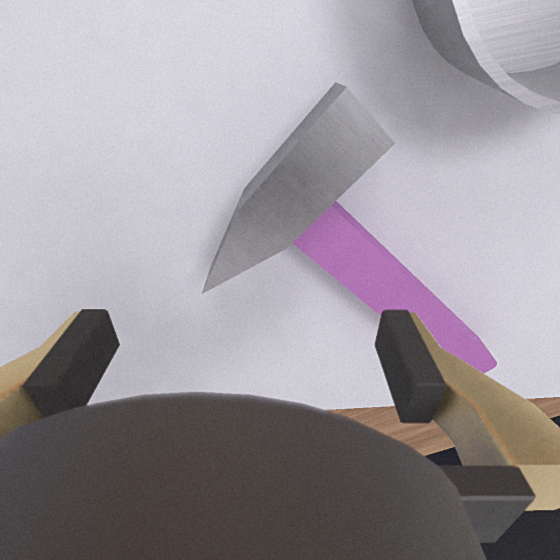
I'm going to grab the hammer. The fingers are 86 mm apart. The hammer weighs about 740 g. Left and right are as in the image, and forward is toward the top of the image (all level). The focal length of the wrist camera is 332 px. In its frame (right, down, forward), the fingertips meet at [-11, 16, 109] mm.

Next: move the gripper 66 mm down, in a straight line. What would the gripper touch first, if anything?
Nothing

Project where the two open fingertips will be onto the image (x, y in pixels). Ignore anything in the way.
[169, 237] and [344, 238]
